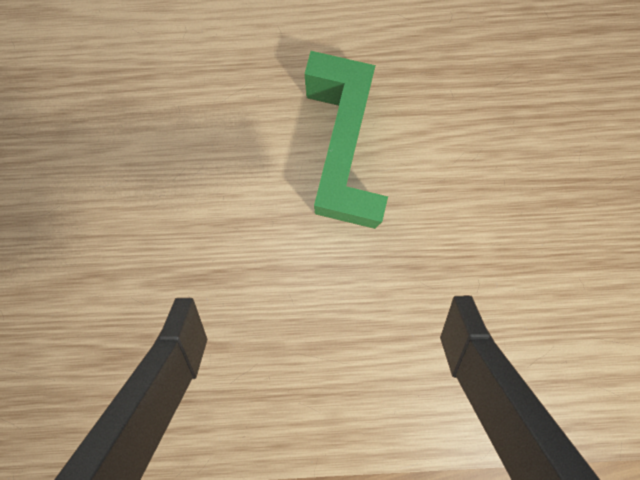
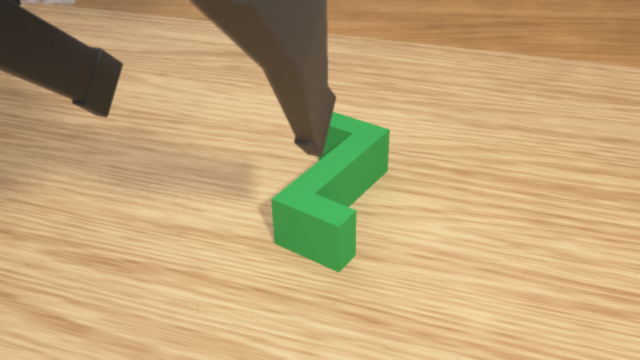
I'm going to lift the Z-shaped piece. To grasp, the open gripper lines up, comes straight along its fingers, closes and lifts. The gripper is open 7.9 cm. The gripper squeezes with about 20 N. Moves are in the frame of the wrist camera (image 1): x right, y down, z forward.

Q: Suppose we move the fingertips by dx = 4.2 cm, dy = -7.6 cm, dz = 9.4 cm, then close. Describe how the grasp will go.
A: A finger hits the Z-shaped piece on the way in.

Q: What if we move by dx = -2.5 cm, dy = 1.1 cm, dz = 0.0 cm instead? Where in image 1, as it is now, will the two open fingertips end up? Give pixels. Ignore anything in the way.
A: (124, 351) and (368, 349)

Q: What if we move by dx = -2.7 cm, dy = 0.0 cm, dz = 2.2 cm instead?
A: (150, 306) and (354, 304)

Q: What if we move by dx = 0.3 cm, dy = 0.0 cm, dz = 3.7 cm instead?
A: (237, 299) and (422, 298)

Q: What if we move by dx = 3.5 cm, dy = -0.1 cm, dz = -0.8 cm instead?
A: (308, 322) and (571, 320)

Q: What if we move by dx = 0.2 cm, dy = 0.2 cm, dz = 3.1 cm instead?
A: (232, 306) and (424, 304)

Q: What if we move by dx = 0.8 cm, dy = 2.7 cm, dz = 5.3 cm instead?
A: (255, 350) and (421, 349)

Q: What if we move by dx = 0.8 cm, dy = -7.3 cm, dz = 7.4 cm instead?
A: (262, 151) and (410, 149)
